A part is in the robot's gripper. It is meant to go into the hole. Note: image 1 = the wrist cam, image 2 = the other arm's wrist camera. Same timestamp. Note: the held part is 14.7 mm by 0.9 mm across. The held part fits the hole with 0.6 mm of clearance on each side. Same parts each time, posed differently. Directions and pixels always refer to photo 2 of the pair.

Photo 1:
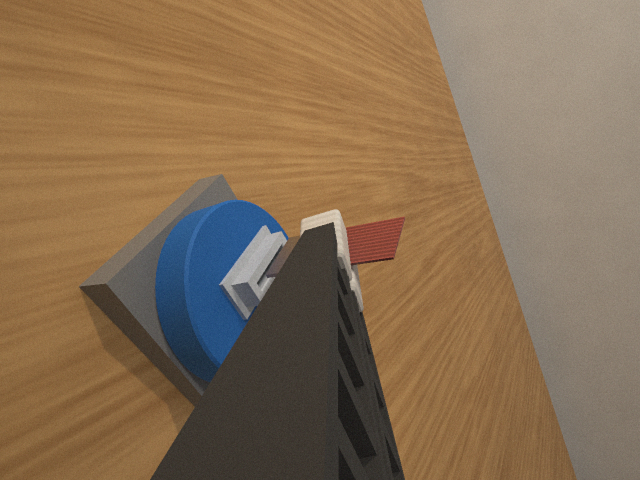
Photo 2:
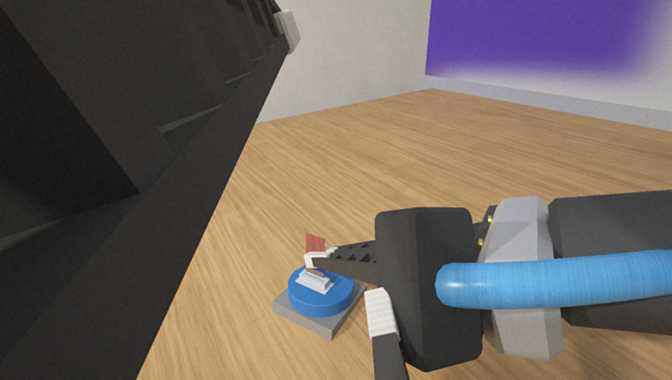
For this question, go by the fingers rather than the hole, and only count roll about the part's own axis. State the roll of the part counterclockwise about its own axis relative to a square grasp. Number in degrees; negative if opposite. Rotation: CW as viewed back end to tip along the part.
-1
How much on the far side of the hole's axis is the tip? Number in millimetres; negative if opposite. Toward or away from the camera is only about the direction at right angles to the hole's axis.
-5.3
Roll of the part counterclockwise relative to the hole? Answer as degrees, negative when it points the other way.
0
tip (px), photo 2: (314, 274)
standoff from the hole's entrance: 5.9 mm

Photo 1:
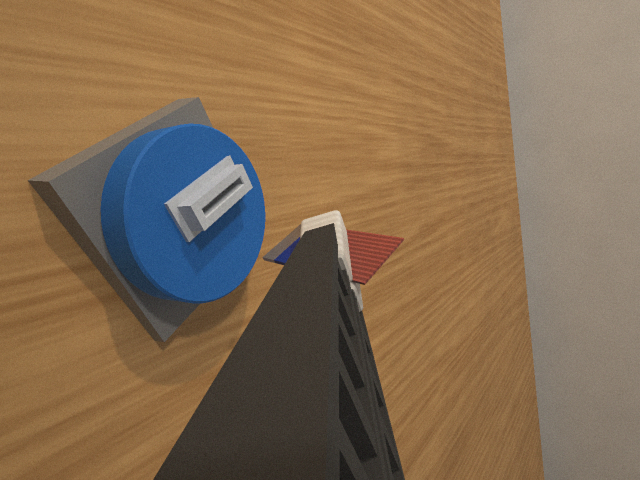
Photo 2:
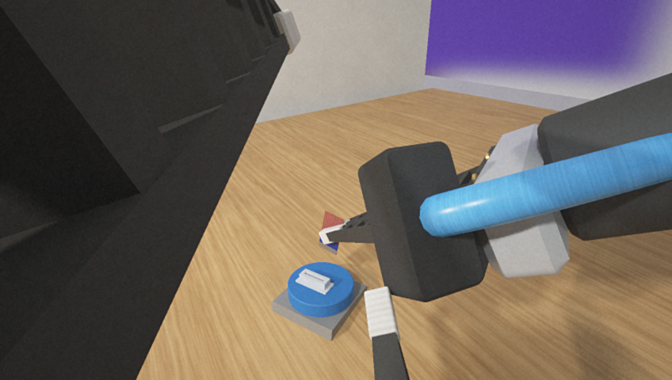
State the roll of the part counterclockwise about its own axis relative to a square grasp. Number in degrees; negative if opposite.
0
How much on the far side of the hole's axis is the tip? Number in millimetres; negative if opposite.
7.6
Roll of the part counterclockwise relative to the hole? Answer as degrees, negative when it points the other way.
0
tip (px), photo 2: (327, 250)
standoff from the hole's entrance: 16.2 mm

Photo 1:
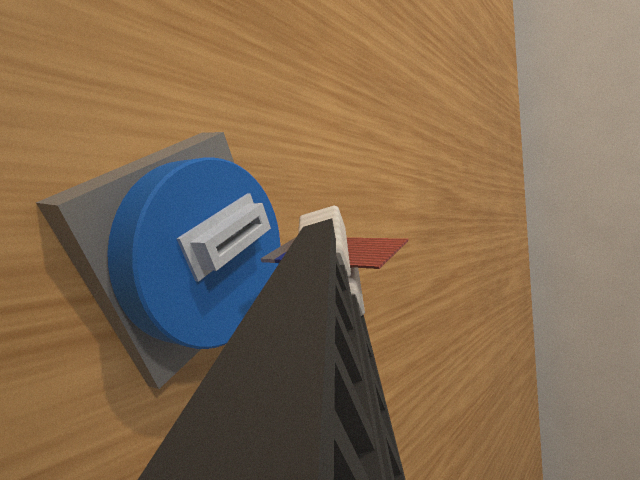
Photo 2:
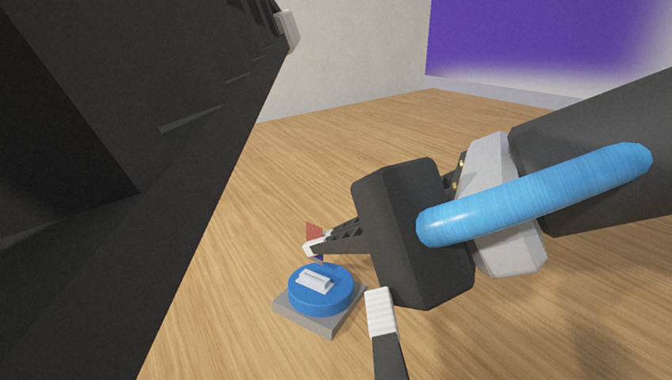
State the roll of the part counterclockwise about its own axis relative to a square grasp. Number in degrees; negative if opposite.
-15
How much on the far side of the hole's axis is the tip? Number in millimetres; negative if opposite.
5.8
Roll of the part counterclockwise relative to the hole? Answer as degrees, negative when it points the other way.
-8
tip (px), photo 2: (314, 261)
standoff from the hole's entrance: 8.3 mm
